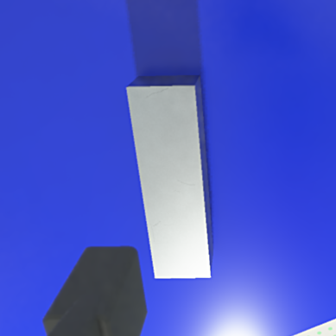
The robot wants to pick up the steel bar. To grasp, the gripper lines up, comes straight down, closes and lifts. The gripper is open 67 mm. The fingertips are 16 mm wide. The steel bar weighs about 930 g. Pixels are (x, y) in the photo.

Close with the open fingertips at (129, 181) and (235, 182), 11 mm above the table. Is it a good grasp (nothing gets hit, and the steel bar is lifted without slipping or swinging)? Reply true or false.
true
